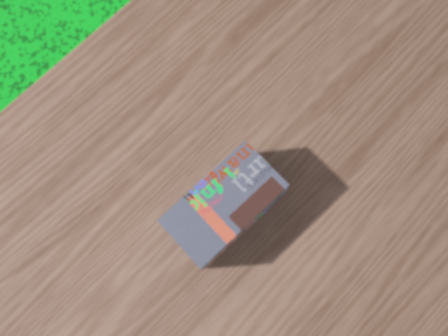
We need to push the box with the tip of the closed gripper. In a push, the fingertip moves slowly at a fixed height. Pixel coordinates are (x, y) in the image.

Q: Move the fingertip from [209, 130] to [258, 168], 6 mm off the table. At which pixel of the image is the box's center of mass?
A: [225, 206]

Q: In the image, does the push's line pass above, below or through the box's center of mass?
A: Above it

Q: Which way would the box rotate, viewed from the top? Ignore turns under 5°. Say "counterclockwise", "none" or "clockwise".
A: clockwise
